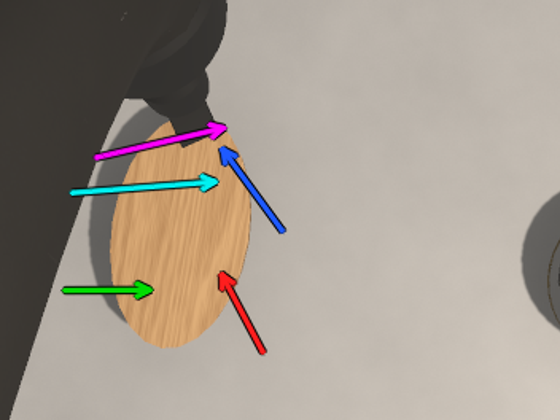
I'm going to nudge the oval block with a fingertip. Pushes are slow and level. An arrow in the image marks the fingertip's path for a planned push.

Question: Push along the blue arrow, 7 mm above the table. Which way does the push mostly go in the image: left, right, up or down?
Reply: up

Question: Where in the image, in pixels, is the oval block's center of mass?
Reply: [182, 231]

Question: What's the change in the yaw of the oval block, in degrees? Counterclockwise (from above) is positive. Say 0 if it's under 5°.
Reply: 17
